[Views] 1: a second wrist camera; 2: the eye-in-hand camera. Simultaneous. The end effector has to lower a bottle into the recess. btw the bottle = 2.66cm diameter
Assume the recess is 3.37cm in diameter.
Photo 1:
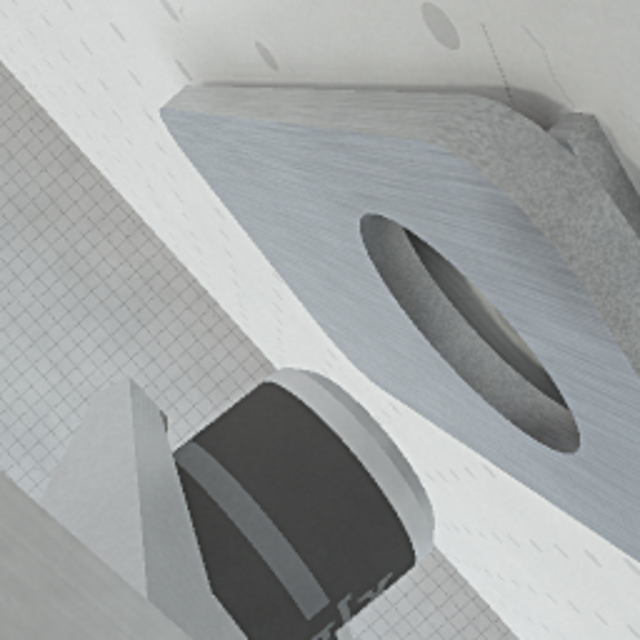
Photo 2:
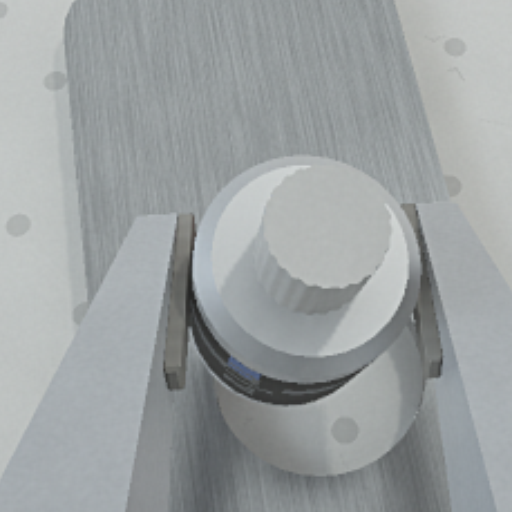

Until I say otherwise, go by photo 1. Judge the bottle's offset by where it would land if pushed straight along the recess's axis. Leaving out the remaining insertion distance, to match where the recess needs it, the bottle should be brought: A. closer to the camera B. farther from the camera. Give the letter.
A
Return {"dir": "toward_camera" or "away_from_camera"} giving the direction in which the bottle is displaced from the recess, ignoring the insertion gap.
{"dir": "away_from_camera"}
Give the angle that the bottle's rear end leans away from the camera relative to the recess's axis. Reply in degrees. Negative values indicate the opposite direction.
-10
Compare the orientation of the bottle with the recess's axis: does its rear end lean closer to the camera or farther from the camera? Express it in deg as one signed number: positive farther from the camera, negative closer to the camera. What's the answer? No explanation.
-10
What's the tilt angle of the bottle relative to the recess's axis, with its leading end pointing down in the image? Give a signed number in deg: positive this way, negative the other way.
3
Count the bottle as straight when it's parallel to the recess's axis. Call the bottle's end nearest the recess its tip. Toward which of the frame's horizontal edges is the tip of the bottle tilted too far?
Toward the bottom edge
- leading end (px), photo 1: (365, 451)
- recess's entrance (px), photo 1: (465, 336)
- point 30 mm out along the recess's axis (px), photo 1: (255, 523)
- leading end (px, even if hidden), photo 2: (281, 315)
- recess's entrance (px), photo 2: (319, 366)
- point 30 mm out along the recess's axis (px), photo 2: (320, 303)
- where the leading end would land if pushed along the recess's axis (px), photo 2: (284, 346)
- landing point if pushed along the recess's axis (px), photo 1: (469, 359)
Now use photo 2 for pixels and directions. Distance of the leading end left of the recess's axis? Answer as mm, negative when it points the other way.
5.3
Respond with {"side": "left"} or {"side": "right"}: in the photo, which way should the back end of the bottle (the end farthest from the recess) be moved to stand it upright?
{"side": "left"}
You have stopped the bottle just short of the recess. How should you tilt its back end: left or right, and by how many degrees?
Left, 8°
